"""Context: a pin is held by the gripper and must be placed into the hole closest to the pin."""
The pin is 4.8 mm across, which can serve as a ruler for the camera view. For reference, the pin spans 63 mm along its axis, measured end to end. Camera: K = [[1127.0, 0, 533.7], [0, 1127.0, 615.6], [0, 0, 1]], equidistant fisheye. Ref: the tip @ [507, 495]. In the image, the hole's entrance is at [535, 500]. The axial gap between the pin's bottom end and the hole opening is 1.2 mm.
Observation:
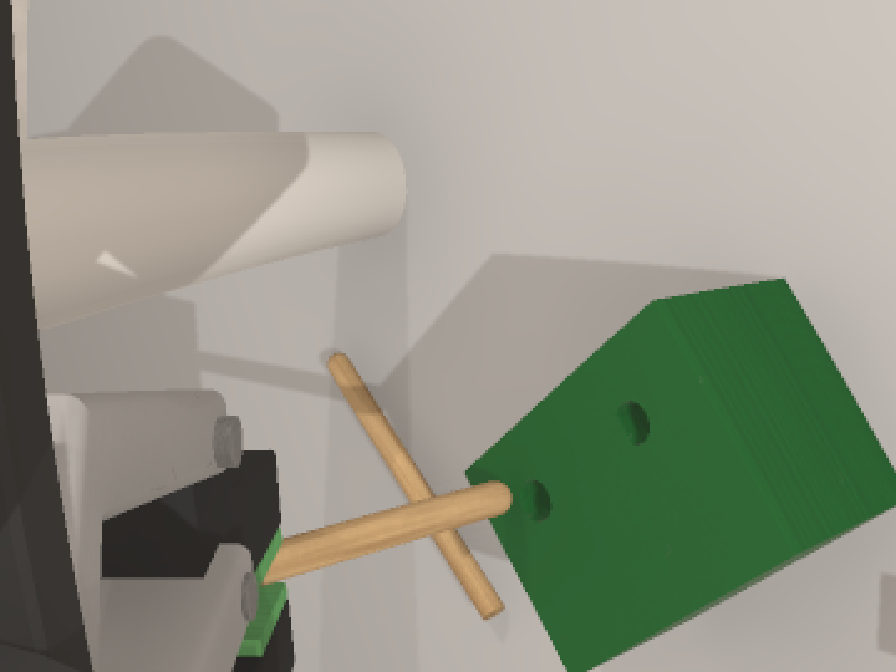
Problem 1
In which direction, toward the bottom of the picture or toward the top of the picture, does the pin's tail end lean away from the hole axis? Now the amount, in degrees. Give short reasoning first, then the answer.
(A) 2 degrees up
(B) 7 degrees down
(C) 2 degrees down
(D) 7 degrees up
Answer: Tip at [507, 495]
30 mm back along its center line: [325, 546]
If it were straight, that would be at [327, 556]
The difference has a component of 10.1 px toward the top of the picture
At about 8.13 px/mm, that's 10.1 / 8.13 = 1.2 mm
Its tail end leans asin(1.2 / 30) = 2° that way, so its tip points toward the bottom of the picture
Answer: A
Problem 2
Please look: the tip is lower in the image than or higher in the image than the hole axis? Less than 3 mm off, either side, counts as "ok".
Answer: ok
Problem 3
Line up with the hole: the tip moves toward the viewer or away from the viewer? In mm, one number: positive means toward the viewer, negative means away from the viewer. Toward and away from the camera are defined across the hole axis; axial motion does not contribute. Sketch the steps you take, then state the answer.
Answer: Tip at [507, 495], hole at [535, 500]
Gap along the axis ≈ 1.2 mm
Pushed straight in, it lands at [513, 492]
Its miss has a component of 17.9 px away from the viewer
Scale that way ≈ 4.66 px/mm
Offset = 17.9 / 4.66 = 3.8 mm
Answer: 3.8
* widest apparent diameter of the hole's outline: 44 px
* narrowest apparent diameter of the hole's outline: 28 px
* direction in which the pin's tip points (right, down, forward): [0.73, -0.27, 0.63]
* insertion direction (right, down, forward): [0.72, -0.31, 0.62]
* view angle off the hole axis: 50 degrees
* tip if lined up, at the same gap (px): [528, 503]
